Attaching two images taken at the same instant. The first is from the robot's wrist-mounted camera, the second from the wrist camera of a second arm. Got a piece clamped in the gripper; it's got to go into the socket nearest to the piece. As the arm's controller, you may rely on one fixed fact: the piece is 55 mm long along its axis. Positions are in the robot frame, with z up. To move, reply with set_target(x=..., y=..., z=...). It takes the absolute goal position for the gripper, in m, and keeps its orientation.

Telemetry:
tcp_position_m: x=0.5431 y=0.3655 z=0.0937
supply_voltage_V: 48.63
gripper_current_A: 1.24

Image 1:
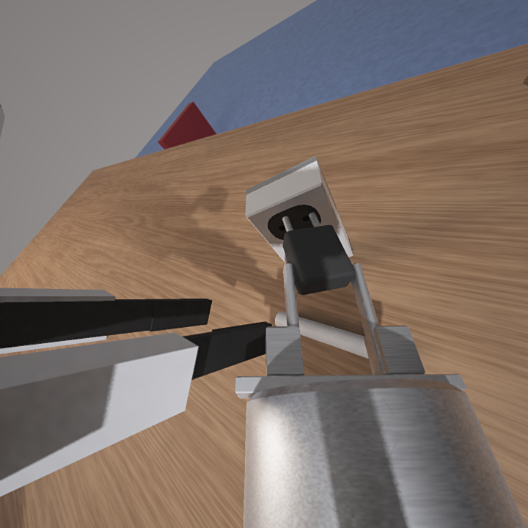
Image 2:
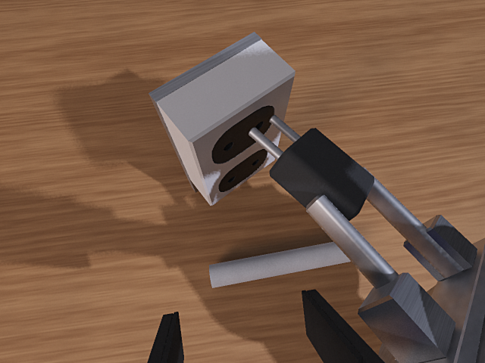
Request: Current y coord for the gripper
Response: 0.3655
